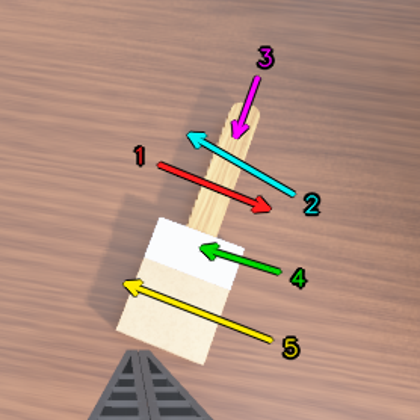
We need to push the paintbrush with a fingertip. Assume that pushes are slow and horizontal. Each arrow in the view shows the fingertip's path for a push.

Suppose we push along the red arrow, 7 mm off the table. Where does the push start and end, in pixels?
From [160, 164] to [267, 208]

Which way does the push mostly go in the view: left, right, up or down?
right

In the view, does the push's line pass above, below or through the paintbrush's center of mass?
Above it

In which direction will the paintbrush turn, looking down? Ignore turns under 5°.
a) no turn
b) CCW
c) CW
c
